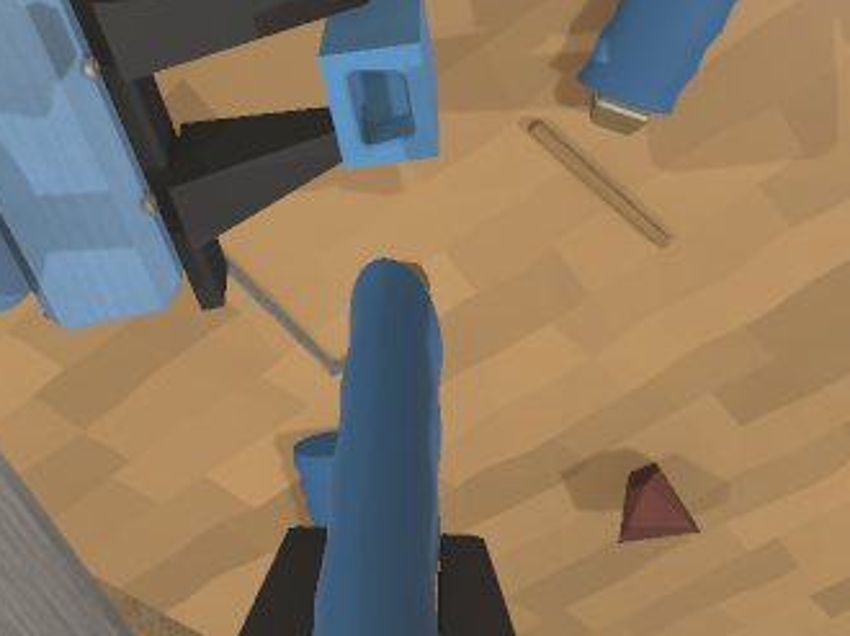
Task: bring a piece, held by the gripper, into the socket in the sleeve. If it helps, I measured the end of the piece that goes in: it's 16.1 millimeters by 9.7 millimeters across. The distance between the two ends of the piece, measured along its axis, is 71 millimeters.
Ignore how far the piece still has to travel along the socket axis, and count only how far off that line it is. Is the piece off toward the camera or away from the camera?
toward the camera

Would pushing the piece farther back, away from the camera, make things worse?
No

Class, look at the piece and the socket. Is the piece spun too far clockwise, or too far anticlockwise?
clockwise

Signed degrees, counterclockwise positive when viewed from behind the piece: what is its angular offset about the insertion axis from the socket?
-3

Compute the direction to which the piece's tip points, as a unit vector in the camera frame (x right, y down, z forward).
[0.04, -0.61, 0.79]

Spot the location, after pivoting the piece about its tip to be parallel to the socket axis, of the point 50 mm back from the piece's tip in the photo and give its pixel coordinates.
[388, 610]

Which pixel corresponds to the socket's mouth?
[380, 108]

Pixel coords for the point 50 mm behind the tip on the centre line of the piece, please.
[378, 628]

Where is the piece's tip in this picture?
[400, 289]

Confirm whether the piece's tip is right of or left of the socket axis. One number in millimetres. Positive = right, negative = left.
+5.1

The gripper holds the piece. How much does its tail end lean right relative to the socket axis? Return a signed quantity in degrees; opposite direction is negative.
-1

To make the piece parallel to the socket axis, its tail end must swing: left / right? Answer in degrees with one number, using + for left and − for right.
-1

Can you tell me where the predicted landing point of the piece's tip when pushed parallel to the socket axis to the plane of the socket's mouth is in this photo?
[407, 96]

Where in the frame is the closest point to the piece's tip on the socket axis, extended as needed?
[364, 302]

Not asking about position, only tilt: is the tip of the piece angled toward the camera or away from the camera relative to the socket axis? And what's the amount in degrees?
Toward, 4°

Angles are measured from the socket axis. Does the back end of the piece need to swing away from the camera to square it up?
No

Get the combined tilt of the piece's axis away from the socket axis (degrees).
4°
